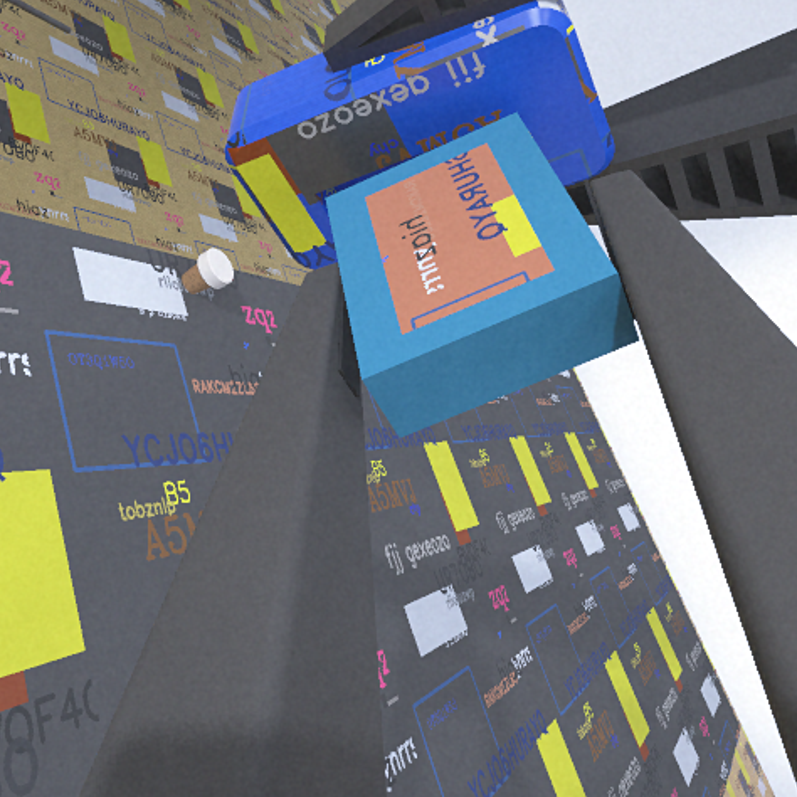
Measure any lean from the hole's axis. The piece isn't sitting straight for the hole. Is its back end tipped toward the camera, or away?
Toward
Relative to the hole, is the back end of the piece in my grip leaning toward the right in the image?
Yes
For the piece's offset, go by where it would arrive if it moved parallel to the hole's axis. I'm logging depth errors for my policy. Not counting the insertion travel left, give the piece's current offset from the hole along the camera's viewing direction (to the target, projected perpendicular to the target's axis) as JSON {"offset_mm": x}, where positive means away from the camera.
{"offset_mm": -6.7}
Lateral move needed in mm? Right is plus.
-1.6 mm
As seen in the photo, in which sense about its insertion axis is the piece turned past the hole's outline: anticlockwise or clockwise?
clockwise
